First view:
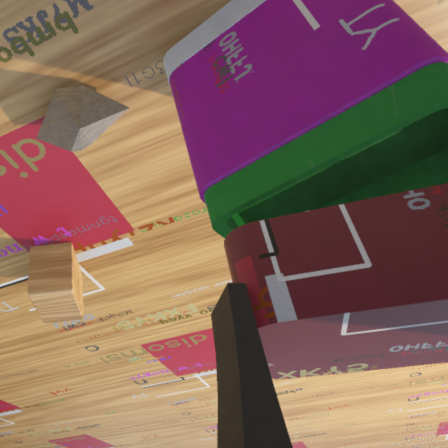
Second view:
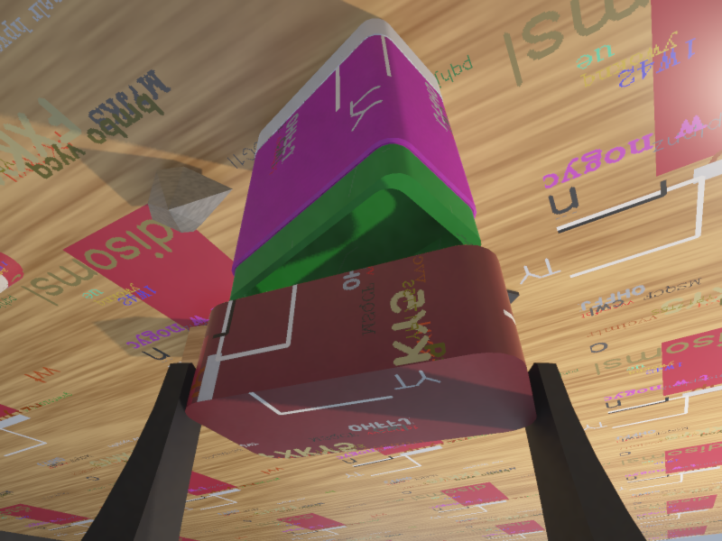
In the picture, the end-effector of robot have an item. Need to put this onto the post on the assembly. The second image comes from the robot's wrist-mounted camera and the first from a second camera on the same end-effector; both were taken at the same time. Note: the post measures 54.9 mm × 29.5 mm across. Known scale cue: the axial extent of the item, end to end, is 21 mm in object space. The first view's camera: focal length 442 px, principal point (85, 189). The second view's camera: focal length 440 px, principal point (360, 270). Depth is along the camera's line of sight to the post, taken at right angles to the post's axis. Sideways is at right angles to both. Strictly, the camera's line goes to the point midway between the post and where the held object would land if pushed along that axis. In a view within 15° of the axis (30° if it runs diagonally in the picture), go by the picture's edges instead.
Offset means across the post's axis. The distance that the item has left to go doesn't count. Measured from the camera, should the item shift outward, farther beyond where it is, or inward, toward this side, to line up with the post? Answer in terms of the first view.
Inward

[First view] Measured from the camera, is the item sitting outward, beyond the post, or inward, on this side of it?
Outward

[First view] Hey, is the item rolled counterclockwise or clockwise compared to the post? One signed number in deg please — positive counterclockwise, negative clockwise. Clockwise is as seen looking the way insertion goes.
-23

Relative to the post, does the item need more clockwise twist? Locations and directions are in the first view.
No.

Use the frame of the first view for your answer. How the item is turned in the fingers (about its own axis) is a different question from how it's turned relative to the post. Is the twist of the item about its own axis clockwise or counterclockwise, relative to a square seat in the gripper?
counterclockwise

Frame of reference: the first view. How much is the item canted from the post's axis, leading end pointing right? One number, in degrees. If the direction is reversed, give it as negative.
+3

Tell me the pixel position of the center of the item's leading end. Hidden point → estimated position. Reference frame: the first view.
(373, 241)

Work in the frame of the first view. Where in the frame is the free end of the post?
(346, 196)

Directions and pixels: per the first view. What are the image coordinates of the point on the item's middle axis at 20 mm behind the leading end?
(417, 333)

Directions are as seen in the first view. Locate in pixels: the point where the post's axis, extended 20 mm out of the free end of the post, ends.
(390, 276)

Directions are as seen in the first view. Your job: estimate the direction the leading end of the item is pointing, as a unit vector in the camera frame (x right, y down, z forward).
[0.00, -0.77, 0.63]

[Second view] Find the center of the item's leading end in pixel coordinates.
(362, 321)

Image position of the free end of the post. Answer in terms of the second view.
(347, 277)

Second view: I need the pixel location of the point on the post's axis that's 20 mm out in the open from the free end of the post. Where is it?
(349, 356)

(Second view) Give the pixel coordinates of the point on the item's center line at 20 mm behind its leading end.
(363, 413)

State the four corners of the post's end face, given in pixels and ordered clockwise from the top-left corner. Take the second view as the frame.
(221, 303), (397, 164), (489, 246), (316, 348)

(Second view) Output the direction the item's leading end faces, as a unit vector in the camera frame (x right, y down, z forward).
[0.00, -0.77, 0.63]

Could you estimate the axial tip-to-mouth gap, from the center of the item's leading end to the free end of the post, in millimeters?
9.8 mm

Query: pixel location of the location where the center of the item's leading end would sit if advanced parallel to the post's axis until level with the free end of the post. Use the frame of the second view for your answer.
(361, 286)

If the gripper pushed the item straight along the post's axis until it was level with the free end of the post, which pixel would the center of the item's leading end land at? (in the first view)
(353, 205)

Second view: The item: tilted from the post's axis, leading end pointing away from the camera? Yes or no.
no

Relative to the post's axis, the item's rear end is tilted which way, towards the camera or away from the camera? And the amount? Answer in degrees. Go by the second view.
away, 2°

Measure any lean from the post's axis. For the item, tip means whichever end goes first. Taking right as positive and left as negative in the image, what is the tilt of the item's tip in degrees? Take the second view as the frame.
2°

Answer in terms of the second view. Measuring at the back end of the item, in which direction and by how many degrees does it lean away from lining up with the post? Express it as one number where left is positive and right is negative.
+2°
